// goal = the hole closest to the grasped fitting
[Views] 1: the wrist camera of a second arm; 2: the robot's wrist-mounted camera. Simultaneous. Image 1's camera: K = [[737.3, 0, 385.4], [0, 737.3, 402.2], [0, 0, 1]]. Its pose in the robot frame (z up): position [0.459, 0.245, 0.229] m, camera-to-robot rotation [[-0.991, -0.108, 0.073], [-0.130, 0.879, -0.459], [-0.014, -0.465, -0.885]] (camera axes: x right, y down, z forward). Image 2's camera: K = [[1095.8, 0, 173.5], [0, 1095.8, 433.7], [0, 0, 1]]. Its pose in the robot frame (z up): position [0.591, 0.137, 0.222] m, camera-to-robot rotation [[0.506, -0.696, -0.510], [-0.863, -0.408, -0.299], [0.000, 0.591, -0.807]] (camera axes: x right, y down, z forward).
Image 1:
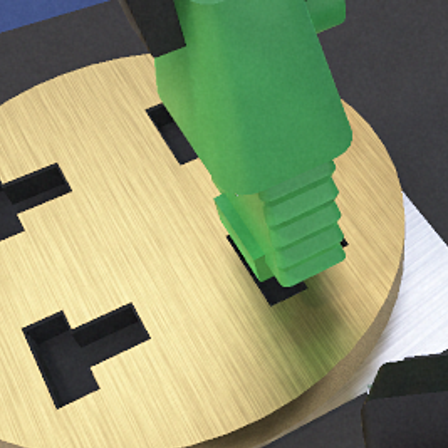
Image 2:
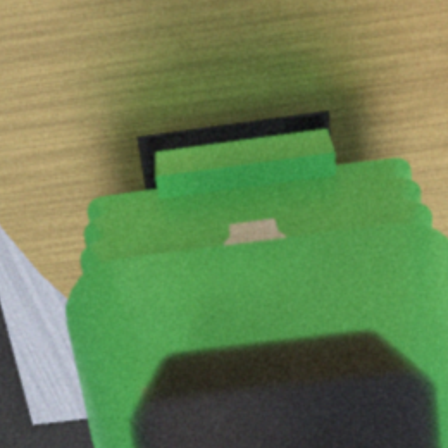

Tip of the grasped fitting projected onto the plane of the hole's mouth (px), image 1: (283, 250)
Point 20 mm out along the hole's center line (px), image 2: (247, 258)
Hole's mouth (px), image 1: (293, 249)
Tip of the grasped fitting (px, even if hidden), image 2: (249, 216)
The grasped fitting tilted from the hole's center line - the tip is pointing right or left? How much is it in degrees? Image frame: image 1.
1 degree right
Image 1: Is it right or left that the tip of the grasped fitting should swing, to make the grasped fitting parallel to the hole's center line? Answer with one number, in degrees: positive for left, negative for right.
1
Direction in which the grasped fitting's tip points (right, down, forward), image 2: [0.00, -0.58, 0.81]
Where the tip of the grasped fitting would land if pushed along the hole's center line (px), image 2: (246, 197)
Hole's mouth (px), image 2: (242, 212)
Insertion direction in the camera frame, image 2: [0.00, -0.59, 0.81]
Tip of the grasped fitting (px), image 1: (280, 234)
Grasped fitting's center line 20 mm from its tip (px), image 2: (255, 263)
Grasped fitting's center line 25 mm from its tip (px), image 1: (268, 182)
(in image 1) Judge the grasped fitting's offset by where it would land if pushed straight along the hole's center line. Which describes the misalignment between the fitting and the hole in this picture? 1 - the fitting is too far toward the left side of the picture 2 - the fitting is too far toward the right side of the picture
1
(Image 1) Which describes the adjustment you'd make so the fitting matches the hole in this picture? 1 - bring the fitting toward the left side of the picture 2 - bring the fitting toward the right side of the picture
2
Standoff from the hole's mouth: 8.5 mm
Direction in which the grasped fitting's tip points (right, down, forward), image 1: [0.03, 0.46, 0.89]
